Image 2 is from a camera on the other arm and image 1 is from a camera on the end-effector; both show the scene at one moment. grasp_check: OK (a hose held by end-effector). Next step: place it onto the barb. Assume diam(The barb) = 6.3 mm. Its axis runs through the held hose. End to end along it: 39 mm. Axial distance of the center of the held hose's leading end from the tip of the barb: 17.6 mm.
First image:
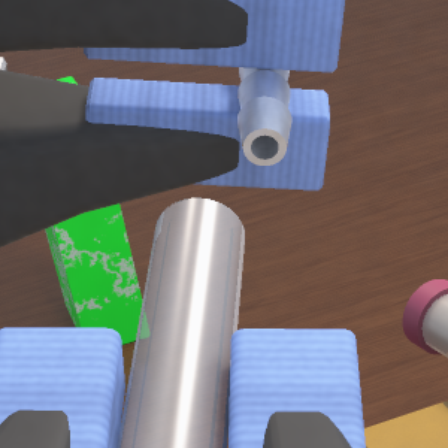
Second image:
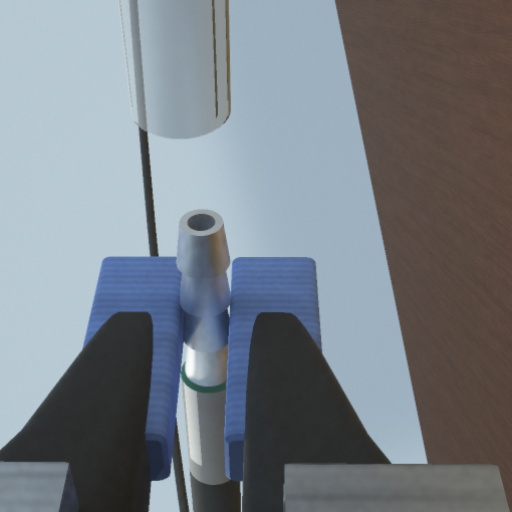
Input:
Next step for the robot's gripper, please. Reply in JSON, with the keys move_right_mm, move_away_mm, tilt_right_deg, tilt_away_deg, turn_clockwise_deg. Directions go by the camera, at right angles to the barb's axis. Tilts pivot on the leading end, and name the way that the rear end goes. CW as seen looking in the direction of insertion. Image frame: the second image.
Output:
{"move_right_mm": 1.3, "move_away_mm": 6.5, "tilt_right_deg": 0, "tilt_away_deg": 3, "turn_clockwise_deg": 0}
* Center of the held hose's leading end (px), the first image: [200, 233]
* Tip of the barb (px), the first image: [264, 147]
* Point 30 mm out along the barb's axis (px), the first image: [266, 321]
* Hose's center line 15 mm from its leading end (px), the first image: [187, 330]
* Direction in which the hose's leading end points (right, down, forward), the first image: [0.04, -0.68, 0.73]
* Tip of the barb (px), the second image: [201, 222]
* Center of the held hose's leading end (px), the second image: [181, 112]
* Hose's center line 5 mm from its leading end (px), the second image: [178, 63]
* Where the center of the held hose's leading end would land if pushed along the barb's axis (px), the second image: [191, 260]
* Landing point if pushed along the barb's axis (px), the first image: [205, 138]
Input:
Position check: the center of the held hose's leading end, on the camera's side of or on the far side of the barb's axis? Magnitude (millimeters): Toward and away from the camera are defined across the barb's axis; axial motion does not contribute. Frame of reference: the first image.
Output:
1 mm to the camera's side
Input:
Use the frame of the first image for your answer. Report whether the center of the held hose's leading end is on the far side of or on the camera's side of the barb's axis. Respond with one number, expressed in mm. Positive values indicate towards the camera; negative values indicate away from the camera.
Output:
1
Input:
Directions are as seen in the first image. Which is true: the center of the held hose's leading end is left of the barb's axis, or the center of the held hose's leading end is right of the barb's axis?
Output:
Left
